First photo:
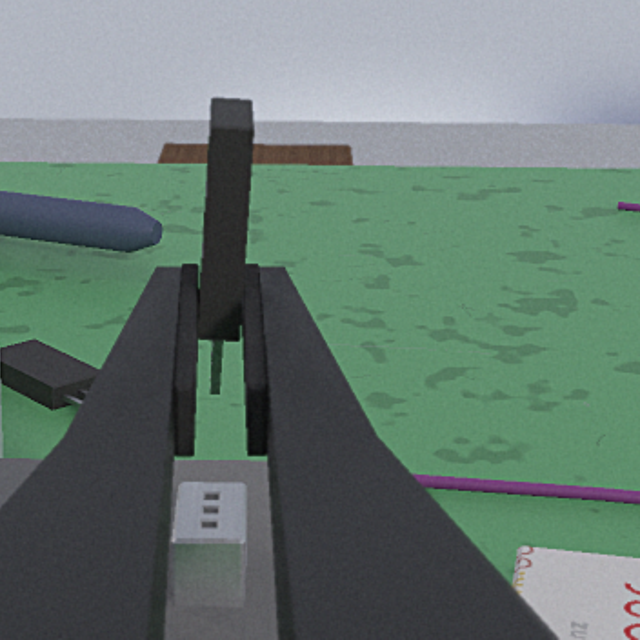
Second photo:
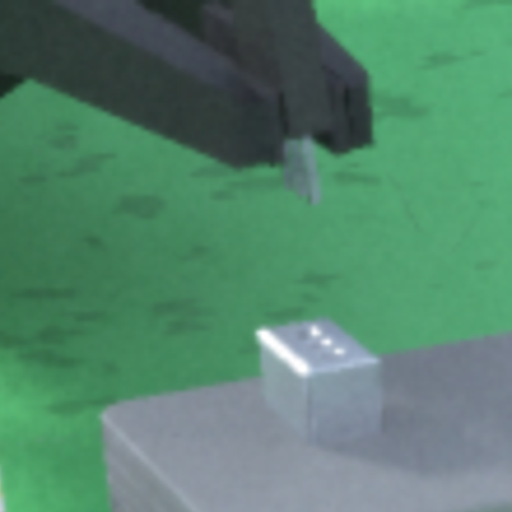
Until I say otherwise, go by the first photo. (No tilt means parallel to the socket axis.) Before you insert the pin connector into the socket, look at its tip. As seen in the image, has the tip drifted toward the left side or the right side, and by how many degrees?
The left side, 3 degrees
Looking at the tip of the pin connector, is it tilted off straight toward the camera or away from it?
Away
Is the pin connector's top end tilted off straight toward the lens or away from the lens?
Toward the lens, 3 degrees.
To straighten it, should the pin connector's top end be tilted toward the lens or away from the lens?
Away from the lens, 3 degrees.
